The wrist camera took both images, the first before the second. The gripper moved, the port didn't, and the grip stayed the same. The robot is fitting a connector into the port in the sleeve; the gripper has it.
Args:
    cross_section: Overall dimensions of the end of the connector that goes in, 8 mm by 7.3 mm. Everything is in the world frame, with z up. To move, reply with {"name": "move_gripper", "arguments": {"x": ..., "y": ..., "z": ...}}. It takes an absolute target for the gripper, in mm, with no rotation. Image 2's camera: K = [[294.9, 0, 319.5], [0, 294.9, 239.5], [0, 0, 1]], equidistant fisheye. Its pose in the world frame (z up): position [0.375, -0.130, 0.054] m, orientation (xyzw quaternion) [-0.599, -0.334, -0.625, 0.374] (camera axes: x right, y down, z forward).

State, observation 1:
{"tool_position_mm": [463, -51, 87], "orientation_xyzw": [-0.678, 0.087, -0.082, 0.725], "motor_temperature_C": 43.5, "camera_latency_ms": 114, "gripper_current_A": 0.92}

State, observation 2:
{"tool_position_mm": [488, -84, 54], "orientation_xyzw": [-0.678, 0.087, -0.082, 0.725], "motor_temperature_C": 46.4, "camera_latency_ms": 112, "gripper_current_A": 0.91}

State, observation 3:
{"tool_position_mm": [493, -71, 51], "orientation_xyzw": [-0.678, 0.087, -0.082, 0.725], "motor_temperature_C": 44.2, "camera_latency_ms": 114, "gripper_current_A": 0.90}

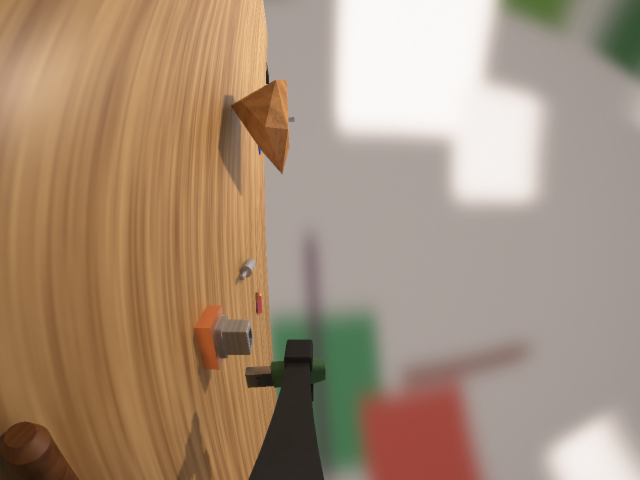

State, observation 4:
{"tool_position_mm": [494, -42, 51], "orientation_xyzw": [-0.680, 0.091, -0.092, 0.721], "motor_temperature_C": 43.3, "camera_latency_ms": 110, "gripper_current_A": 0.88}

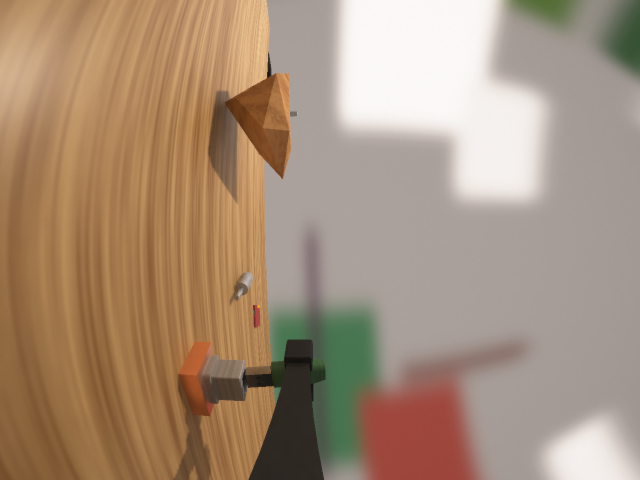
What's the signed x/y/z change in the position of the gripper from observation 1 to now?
[31, 9, -36]
